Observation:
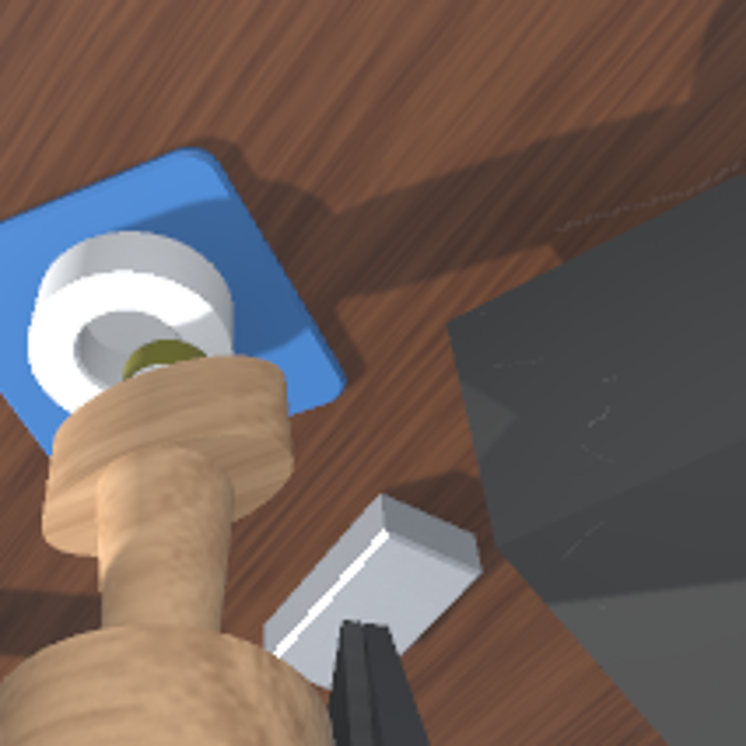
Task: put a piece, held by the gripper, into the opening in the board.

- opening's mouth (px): (129, 353)
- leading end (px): (169, 373)
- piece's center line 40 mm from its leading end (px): (159, 679)
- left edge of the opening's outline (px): (77, 348)
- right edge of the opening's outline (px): (182, 359)
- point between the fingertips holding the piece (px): (165, 662)
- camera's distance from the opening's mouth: 16.0 cm
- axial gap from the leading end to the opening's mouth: 1.2 mm
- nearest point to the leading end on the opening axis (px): (128, 360)
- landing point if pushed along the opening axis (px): (169, 366)
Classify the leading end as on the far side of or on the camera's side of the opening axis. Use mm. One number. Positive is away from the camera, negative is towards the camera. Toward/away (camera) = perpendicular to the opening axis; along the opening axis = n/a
+1.3
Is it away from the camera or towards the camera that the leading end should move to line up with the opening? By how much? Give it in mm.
towards, 1.3 mm
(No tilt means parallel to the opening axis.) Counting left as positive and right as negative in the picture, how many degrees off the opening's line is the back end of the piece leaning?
-2°
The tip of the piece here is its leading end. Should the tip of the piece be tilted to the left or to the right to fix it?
The tip should be tilted to the right.
